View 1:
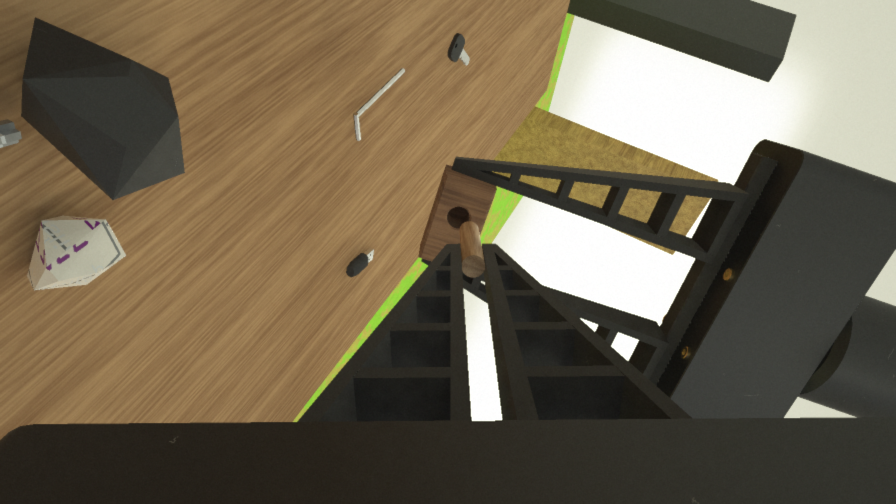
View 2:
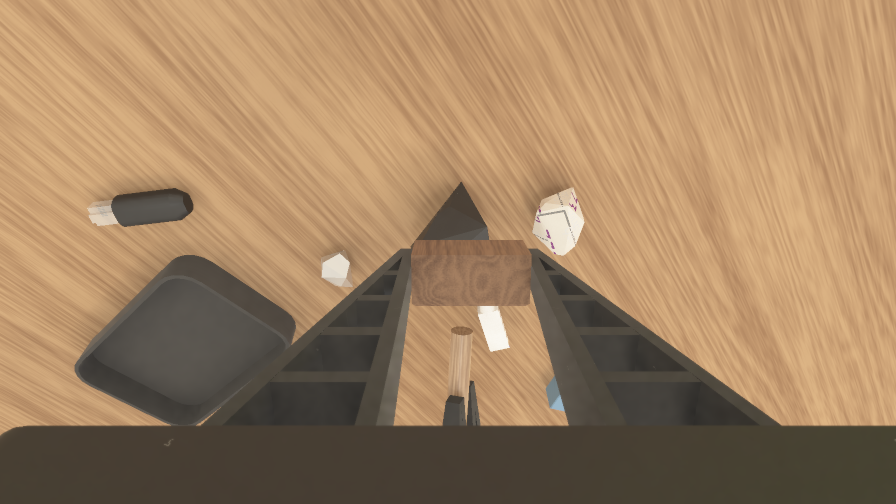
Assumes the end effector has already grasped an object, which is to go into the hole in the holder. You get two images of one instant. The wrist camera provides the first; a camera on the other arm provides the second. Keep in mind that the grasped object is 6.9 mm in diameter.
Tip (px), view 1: (469, 230)
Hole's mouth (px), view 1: (458, 218)
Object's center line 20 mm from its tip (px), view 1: (471, 247)
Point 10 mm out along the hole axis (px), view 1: (458, 226)
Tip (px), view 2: (461, 330)
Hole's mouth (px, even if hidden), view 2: (460, 296)
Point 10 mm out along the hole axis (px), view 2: (460, 325)
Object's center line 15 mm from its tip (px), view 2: (459, 374)
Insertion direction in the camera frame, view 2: [0.00, -0.97, -0.24]
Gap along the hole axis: 10.1 mm
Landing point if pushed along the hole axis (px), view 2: (462, 300)
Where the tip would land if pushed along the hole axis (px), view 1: (468, 221)

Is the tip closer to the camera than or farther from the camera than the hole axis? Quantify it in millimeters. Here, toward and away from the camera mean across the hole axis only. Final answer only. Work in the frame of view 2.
4.0 mm closer

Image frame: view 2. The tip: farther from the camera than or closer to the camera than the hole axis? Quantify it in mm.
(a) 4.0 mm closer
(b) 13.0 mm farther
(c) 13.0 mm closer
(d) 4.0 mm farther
a

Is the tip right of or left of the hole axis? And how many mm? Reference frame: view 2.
0.4 mm right

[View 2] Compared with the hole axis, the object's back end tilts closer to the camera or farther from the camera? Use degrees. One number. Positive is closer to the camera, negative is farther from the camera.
-1
